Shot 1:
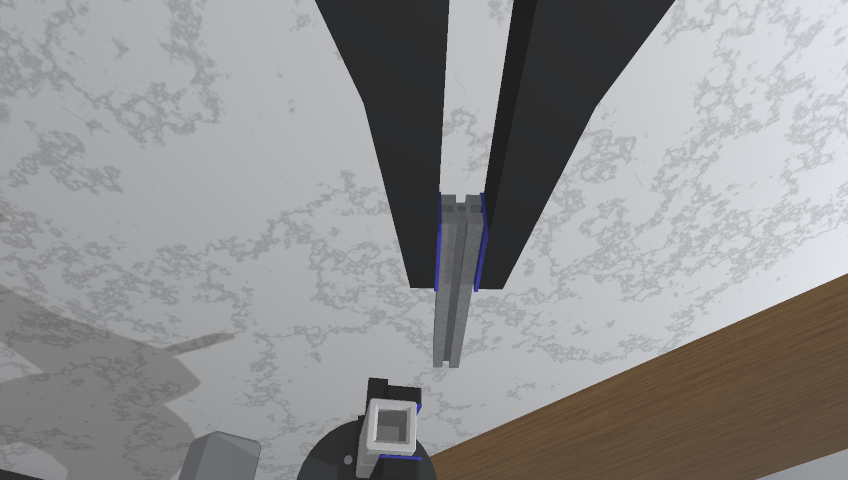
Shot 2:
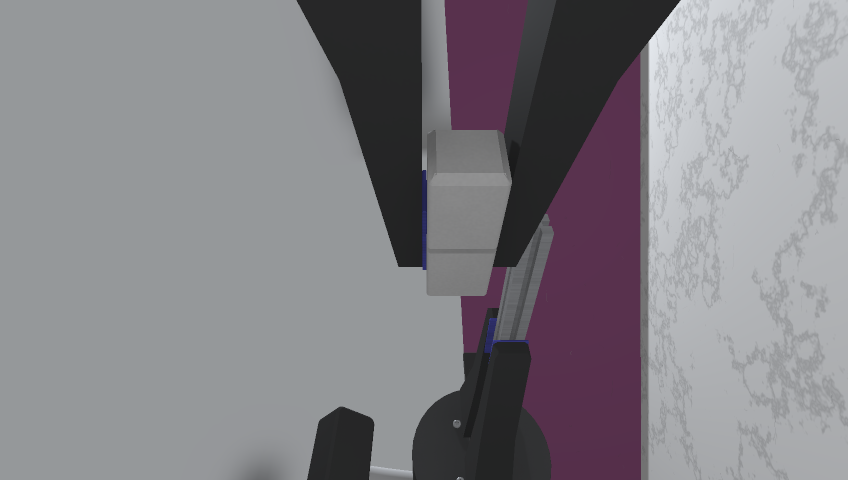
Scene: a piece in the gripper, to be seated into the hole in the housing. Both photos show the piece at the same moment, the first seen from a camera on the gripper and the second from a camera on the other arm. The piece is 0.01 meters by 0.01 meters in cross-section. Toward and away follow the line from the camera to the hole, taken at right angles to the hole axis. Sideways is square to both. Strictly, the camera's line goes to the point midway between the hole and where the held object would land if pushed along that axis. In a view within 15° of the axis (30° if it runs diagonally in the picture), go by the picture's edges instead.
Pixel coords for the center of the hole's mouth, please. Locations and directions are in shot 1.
(392, 423)

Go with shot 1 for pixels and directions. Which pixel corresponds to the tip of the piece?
(445, 355)

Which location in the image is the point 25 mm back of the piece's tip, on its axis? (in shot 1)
(448, 324)

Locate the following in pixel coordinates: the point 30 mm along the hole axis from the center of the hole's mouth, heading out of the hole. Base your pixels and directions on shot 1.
(406, 392)

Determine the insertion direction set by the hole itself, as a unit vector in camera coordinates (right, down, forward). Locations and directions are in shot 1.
[-0.20, 0.64, 0.75]

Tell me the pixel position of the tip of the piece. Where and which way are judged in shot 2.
(535, 223)

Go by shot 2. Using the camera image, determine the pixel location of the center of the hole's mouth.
(455, 271)

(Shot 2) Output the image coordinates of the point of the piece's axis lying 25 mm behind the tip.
(522, 276)

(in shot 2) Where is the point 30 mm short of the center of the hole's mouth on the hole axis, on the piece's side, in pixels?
(450, 318)

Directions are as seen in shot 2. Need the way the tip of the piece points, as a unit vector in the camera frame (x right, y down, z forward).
[0.00, -0.74, -0.67]

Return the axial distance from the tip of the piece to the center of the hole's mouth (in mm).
1.1

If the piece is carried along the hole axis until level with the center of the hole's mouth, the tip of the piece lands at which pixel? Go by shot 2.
(536, 221)

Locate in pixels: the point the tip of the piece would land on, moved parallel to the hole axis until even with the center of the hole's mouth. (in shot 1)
(444, 356)

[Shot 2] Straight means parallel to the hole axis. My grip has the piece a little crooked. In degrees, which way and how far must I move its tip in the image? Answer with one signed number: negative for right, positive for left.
-3°

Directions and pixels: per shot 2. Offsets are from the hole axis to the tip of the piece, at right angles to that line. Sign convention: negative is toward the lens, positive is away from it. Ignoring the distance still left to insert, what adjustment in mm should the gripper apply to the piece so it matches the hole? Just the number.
-26.1

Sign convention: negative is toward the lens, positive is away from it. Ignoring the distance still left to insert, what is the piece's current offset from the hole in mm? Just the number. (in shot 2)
26.1

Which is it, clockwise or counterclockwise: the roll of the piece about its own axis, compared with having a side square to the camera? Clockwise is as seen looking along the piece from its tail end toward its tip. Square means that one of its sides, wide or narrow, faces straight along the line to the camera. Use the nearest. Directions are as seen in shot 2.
clockwise

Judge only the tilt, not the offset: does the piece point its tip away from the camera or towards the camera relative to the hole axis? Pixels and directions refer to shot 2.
away

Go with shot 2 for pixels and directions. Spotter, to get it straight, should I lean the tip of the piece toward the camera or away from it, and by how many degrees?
Toward the camera, 10°

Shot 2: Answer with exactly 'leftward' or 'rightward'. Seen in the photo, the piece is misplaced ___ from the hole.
rightward

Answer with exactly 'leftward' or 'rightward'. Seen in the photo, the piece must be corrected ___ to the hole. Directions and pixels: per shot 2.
leftward

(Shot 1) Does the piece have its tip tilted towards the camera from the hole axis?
no

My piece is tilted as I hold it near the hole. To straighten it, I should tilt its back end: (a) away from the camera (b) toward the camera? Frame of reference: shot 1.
a
